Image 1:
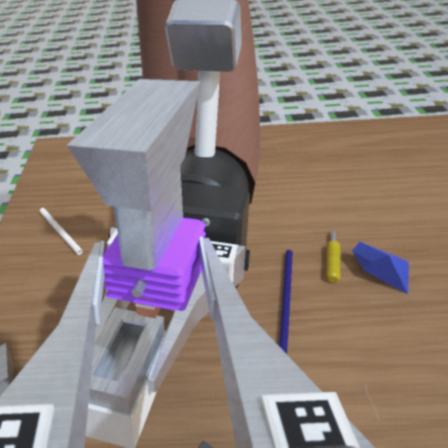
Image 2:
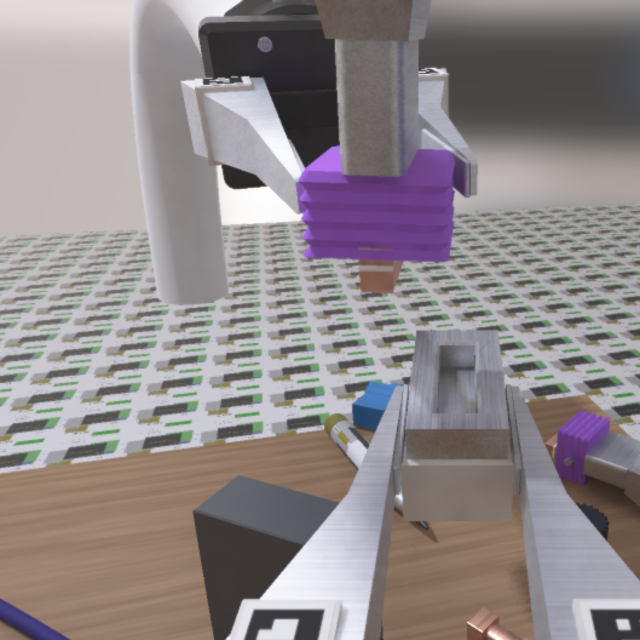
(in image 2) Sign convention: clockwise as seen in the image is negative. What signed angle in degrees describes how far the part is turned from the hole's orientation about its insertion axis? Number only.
-2

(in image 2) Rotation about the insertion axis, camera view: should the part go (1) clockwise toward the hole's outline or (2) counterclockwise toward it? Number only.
2

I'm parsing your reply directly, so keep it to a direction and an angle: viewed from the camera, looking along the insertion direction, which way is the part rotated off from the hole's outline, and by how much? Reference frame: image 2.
clockwise 2°

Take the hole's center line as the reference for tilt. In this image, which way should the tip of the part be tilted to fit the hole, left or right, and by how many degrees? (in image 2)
Right, 2 degrees

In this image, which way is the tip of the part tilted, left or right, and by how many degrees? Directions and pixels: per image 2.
Left, 2 degrees

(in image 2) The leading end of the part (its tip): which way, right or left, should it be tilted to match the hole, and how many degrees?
Right, 2°

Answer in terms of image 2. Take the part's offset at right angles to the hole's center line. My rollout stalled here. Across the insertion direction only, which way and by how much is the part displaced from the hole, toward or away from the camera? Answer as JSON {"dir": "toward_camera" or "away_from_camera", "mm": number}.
{"dir": "toward_camera", "mm": 2.5}

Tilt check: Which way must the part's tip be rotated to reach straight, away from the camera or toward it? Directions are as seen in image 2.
The tip must be rotated 4° away from the camera.

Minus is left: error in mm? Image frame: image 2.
-17.7 mm

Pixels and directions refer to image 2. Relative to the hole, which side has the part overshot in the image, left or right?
Left

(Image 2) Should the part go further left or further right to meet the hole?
right

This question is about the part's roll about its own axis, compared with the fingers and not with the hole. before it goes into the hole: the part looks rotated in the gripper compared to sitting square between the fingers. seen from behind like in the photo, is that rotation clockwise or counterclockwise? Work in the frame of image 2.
clockwise

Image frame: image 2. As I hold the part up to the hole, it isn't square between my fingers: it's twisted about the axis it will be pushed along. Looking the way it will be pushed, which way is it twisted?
Clockwise

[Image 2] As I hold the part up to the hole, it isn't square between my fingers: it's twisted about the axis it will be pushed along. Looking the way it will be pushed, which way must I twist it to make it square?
Counterclockwise
